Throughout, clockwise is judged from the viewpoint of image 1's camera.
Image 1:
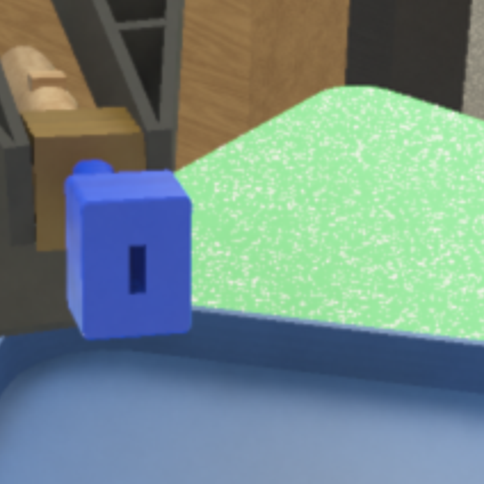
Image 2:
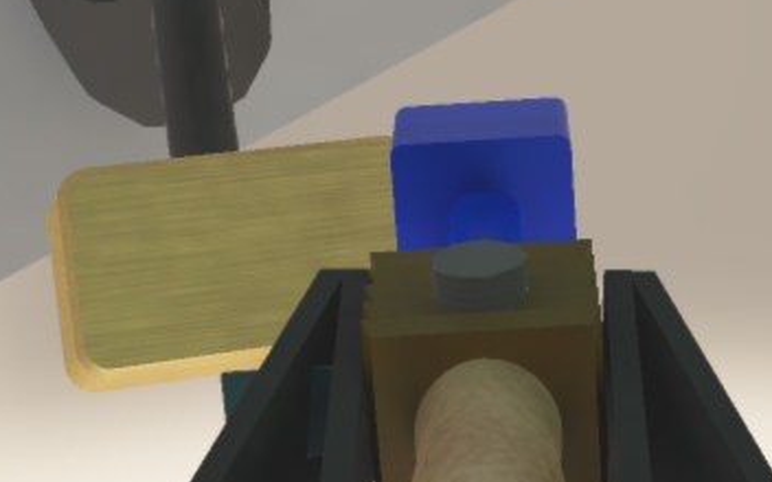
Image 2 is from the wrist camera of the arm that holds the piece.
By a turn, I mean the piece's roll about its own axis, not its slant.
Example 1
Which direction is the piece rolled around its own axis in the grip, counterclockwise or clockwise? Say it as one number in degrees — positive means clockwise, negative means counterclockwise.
4.1
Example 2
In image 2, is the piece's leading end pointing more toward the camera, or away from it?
Away
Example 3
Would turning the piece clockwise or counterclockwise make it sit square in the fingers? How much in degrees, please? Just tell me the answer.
Counterclockwise, 4.1°
